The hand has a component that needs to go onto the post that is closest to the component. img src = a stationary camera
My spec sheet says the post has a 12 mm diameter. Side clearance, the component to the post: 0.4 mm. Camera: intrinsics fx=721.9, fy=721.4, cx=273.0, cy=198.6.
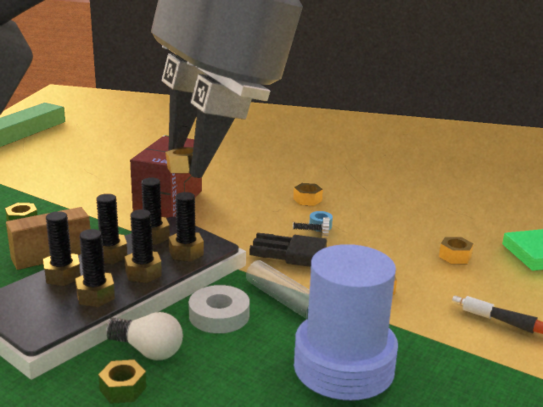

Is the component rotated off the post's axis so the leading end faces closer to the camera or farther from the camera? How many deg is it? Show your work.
If it were straight, the component would be seen about 67° from end-on
It's seen about 74° from end-on
Its tail end leans 74 - 67 = 7° farther from the camera, so its leading end points closer to the camera
Answer: Closer, 7°
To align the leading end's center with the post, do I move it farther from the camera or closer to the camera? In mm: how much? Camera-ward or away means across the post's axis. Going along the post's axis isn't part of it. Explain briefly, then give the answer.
Leading end at (185, 168), post at (185, 195)
Gap along the axis ≈ 19.1 mm
Pushed straight on, it lands at (186, 198)
Its miss has a component of 2.5 px closer to the camera
Scale that way ≈ 0.7 px/mm
Offset = 2.5 / 0.7 = 3.6 mm
Answer: Farther, 3.6 mm
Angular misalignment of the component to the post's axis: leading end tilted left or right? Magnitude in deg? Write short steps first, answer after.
Leading end at (185, 168)
10 mm back along its center line: (183, 151)
If it were straight, that would be at (185, 152)
The difference has a component of 1.7 px left
At about 1.75 px/mm, that's 1.7 / 1.75 = 1.0 mm
Its tail end leans asin(1.0 / 10) = 6° that way, so its leading end points right
Answer: Right, 6°
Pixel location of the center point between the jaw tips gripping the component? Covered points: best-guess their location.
(184, 166)
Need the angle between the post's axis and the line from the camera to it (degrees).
65°
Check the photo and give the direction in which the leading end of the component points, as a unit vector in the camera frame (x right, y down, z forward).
[0.08, 0.94, 0.32]
